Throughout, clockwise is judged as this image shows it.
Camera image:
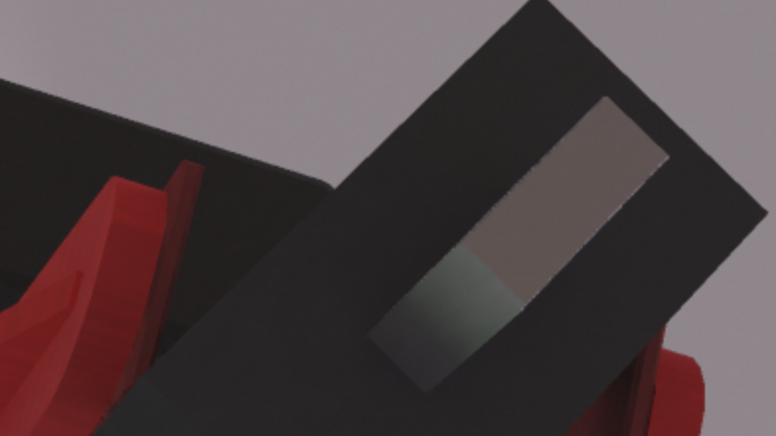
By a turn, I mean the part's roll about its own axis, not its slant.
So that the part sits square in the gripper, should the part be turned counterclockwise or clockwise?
Counterclockwise
